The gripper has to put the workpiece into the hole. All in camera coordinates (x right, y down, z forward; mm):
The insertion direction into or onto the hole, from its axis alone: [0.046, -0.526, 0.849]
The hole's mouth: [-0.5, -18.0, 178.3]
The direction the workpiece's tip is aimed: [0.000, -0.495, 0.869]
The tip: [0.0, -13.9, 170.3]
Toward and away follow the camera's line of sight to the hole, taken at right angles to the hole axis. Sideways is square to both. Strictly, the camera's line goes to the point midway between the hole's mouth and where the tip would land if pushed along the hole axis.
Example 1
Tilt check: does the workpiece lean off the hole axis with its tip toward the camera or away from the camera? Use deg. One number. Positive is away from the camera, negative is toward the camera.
2
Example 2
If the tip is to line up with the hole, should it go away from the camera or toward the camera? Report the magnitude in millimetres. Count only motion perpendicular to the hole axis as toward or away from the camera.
away, 1 mm
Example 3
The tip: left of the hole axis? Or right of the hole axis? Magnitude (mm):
right, 1 mm
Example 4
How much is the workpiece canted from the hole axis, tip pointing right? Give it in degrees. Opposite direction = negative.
-2
